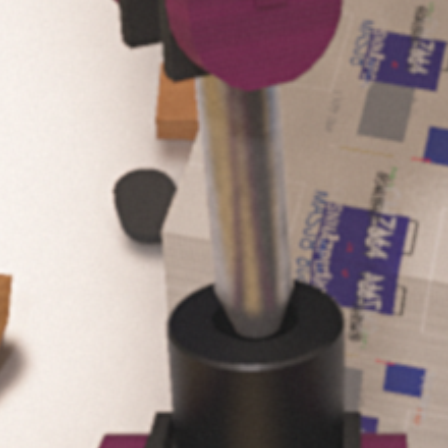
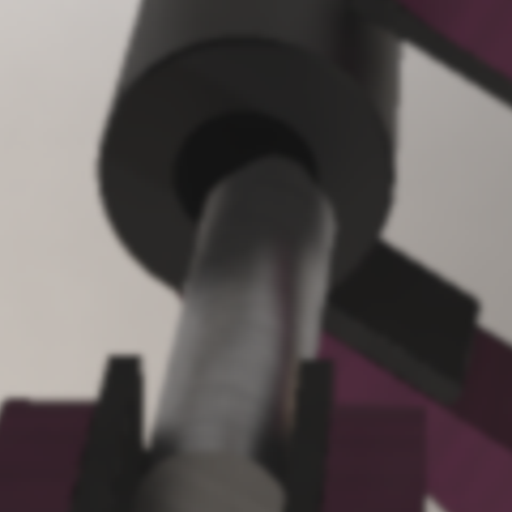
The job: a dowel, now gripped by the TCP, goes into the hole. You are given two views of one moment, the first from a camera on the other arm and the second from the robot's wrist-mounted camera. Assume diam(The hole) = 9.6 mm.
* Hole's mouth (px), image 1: (255, 317)
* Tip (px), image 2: (275, 190)

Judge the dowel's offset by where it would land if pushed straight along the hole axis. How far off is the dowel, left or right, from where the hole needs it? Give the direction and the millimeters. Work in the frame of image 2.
2.1 mm right

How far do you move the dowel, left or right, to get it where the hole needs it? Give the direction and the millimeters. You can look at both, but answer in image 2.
2.1 mm left

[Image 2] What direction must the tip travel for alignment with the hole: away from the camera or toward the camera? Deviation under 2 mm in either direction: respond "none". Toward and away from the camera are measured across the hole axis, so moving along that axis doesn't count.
none
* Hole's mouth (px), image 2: (245, 177)
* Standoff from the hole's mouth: 0.2 mm
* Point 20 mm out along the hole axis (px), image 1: (248, 153)
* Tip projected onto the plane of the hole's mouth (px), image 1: (257, 327)

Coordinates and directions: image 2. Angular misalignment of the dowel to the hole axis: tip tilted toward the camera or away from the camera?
Toward

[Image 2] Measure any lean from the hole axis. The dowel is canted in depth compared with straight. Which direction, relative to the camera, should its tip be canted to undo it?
Away from the camera
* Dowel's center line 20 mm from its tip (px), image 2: (245, 341)
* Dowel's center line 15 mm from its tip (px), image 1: (247, 202)
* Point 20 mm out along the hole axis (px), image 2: (222, 319)
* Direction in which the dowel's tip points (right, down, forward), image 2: [0.06, -0.35, 0.93]
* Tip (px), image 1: (257, 325)
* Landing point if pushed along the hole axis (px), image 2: (275, 188)
